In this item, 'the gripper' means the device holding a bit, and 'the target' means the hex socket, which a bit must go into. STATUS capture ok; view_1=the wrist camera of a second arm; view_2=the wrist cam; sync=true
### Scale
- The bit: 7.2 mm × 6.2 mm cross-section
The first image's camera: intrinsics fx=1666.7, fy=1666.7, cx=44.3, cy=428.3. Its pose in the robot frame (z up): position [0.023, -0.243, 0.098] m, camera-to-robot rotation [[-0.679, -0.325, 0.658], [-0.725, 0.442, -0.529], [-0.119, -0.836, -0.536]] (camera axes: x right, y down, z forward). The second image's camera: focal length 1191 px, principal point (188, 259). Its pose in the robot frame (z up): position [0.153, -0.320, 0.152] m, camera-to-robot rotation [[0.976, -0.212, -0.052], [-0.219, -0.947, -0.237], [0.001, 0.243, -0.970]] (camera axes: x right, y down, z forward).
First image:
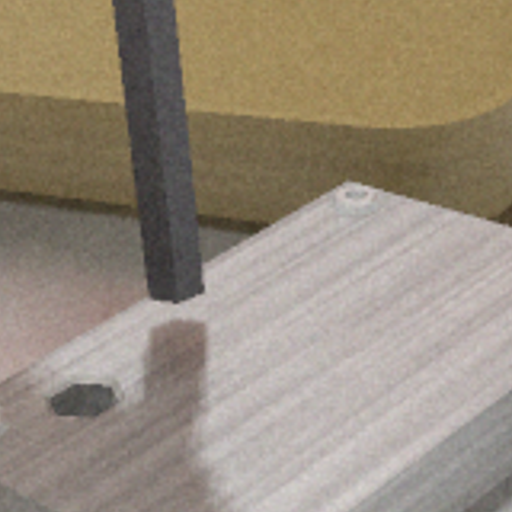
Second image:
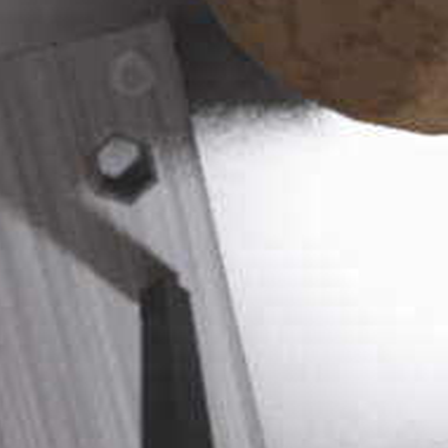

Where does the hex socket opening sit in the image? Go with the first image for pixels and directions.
(83, 395)
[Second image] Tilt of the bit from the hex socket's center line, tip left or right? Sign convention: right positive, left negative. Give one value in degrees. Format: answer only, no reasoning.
-2.4
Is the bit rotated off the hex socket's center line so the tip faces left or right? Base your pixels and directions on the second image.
left
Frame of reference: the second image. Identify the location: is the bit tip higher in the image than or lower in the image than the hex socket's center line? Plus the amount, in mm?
lower, 16.2 mm
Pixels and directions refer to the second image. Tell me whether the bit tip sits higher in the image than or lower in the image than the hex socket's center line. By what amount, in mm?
lower, 16.2 mm
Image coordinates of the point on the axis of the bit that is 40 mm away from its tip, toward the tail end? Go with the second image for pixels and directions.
(174, 423)
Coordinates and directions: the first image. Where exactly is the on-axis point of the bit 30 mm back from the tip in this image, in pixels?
(146, 32)
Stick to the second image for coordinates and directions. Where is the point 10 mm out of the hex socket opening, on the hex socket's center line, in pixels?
(117, 184)
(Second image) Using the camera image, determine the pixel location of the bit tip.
(164, 304)
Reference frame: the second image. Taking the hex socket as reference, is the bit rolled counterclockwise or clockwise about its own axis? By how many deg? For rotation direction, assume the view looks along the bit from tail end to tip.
clockwise, 12.6°
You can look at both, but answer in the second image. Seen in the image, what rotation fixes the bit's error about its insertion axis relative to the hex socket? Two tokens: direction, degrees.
anticlockwise 12.6
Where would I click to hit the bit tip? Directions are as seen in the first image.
(176, 291)
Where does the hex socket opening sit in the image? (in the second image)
(122, 169)
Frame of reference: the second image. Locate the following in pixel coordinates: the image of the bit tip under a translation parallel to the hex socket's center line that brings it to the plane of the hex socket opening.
(165, 294)
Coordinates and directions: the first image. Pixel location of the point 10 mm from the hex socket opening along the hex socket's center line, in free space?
(73, 314)
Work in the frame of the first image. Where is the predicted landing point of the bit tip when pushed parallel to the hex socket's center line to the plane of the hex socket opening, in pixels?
(179, 326)
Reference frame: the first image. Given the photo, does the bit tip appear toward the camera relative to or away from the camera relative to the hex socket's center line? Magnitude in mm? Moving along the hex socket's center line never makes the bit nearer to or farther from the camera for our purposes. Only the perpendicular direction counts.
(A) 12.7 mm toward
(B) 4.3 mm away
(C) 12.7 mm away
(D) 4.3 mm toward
C
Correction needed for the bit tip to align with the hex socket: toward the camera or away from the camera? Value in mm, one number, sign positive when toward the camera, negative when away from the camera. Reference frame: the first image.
12.7
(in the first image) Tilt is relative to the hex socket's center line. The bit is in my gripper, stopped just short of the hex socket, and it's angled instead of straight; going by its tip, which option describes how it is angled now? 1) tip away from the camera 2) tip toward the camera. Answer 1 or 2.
2
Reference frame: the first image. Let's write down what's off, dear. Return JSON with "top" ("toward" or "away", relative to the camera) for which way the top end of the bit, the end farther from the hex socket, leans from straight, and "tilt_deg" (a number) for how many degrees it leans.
{"top": "away", "tilt_deg": 2.0}
